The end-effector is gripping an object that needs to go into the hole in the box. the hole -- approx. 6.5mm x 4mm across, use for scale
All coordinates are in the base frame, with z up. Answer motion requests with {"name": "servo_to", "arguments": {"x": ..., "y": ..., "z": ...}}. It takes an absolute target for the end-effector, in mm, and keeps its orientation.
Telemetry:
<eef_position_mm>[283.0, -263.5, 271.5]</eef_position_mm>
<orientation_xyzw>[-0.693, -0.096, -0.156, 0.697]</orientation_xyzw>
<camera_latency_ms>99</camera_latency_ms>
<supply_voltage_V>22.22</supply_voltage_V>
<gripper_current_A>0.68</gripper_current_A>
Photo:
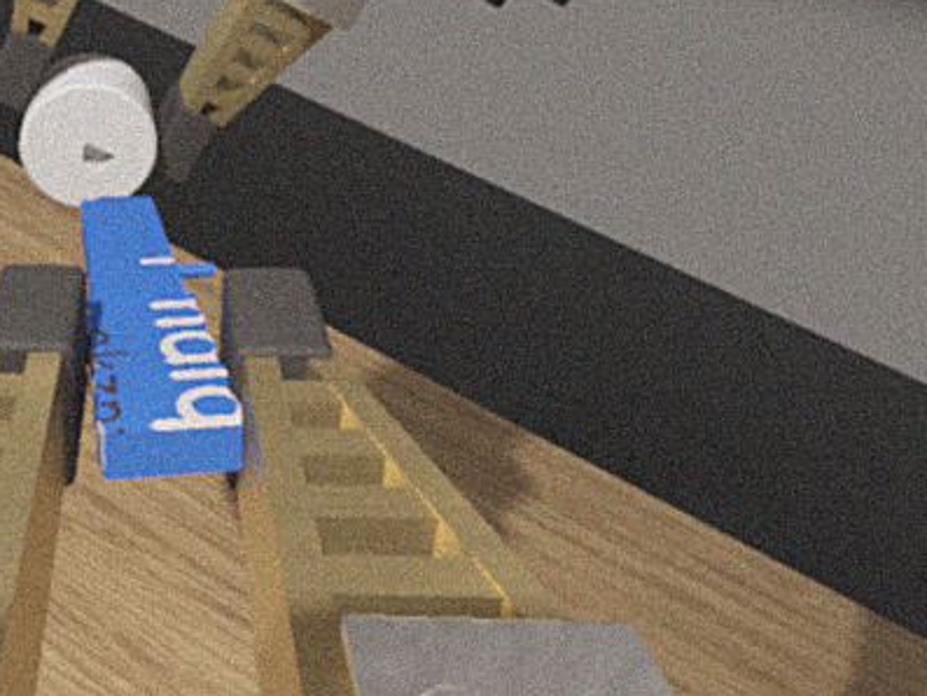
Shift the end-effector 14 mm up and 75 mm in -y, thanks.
{"name": "servo_to", "arguments": {"x": 283.0, "y": -338.5, "z": 285.5}}
